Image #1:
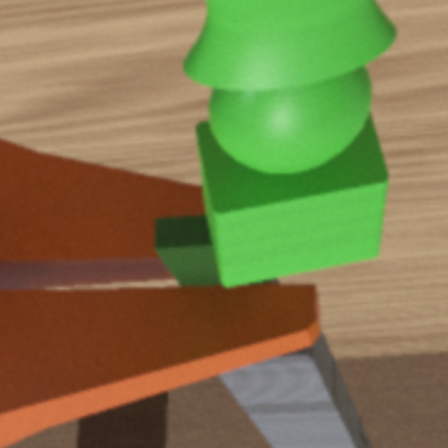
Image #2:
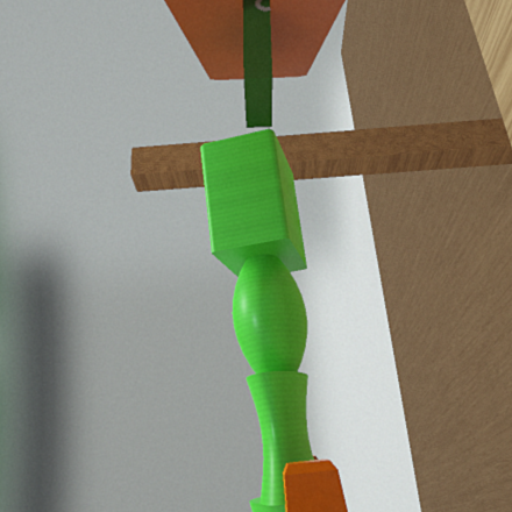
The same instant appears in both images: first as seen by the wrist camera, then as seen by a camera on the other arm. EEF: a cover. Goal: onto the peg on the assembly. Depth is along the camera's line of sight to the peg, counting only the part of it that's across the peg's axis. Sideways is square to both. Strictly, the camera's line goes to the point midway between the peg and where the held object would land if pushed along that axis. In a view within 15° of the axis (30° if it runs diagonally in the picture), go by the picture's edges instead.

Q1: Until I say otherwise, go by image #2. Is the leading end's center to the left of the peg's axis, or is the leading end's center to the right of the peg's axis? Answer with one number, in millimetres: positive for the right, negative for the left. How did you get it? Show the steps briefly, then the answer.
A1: Leading end at (249, 160), peg at (258, 104)
Gap along the axis ≈ 1.7 mm
Pushed straight on, it lands at (249, 149)
Its miss has a component of 9.9 px to the left
Scale that way ≈ 7.6 px/mm
Offset = 9.9 / 7.6 = 1.3 mm
So: -1.3
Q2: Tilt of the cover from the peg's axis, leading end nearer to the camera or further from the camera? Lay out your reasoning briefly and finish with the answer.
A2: If it were straight, the cover would be seen about 56° from end-on
It's seen about 64° from end-on
Its rear end leans 64 - 56 = 8° further from the camera, so its leading end points nearer to the camera
So: nearer
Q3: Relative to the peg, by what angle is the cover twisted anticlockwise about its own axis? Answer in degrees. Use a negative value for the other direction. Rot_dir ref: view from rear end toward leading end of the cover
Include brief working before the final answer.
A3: Across its leading end, its midline runs from (216, 167) to (284, 152)
Matched to the peg, that would run from (214, 164) to (284, 155)
So it's rolled about 12° anticlockwise
So: +12
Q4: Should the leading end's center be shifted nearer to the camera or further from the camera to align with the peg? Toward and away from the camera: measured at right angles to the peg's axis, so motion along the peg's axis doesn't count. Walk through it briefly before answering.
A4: Image #2: leading end at (249, 160), peg at (258, 104)
Image #1: leading end at (291, 230), peg at (199, 230)
Let g be the gap along the axis, d the offset away from image #2's camera, and s the offset to the right in image #2
s ≈ -1.3 mm
In image #2 it looks 7.4 mm out along the axis: 0.77 g + 0.63 d + 0.01 s = 7.4
In image #1 it looks 7.7 mm across the axis (right is positive): 0.87 d + 0.49 s = 7.7
Solving: g = 1.8 mm, d = 9.6 mm
So: nearer
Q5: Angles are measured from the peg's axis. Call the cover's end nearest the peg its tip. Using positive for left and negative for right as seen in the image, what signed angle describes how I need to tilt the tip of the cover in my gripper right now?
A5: -6°
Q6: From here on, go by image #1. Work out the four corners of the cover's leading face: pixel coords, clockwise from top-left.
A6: (204, 203), (357, 174), (380, 258), (222, 289)
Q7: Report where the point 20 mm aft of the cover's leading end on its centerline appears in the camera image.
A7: (290, 117)
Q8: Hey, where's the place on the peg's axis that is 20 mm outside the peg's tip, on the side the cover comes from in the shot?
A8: (149, 143)
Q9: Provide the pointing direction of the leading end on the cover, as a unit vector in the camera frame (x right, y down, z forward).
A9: [0.04, 0.43, 0.90]
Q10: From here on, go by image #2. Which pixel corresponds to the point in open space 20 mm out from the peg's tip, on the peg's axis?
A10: (261, 248)
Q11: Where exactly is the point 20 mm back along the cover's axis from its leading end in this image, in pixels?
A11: (268, 301)
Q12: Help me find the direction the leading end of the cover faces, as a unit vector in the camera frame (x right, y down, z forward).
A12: [-0.10, -0.95, 0.30]
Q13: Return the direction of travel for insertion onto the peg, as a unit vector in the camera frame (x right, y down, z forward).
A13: [0.01, -0.90, 0.44]
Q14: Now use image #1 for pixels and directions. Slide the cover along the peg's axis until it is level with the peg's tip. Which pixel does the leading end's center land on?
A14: (294, 237)
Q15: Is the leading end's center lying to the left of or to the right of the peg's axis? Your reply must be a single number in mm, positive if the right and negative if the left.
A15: +8.1
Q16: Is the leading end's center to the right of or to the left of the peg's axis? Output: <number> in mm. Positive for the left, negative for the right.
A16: -8.1
